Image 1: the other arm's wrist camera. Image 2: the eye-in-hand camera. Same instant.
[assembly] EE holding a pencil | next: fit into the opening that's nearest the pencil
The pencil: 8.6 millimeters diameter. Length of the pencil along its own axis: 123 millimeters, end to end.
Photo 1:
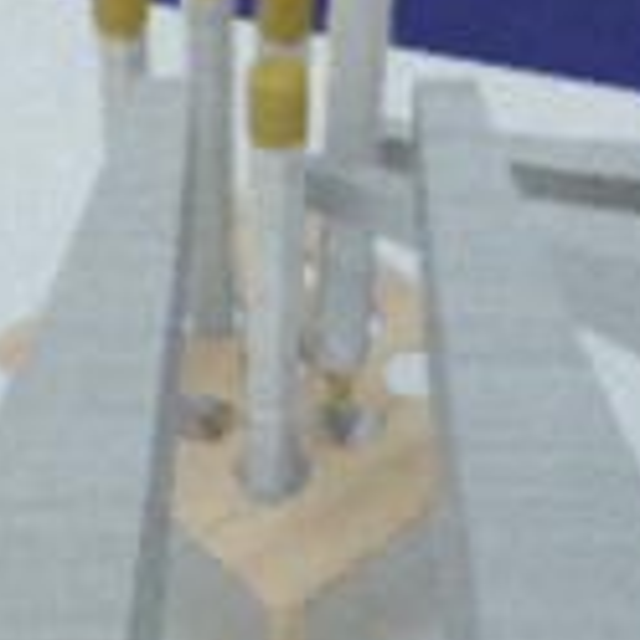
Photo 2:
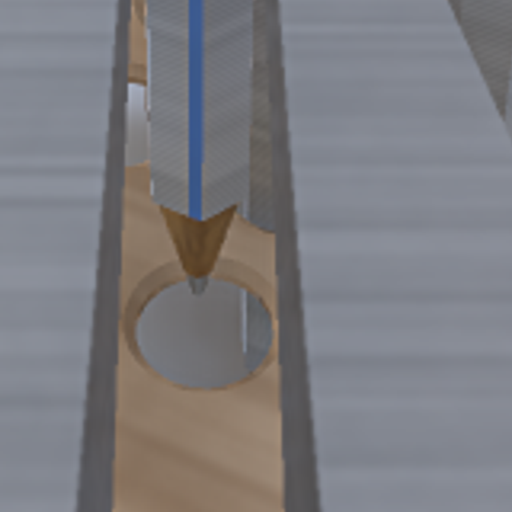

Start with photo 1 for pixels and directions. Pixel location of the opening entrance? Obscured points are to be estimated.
(345,419)
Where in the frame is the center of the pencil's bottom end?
(339,410)
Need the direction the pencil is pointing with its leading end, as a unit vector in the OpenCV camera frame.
[-0.02, 0.76, 0.65]
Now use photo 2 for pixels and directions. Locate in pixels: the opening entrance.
(204,321)
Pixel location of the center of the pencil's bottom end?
(198,292)
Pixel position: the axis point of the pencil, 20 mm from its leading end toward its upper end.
(198,118)
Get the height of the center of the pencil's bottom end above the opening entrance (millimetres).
2
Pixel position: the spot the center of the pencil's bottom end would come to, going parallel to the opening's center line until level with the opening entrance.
(198,310)
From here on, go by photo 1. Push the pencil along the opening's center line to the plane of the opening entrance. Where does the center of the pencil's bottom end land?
(338,420)
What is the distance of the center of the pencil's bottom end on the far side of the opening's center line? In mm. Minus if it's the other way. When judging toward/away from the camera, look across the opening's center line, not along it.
0
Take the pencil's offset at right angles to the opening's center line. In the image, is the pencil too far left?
Yes
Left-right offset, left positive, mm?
1 mm
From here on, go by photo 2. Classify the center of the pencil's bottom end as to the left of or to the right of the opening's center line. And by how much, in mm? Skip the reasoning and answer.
1 mm left
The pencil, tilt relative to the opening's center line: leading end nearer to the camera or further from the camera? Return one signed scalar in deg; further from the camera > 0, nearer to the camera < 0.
0
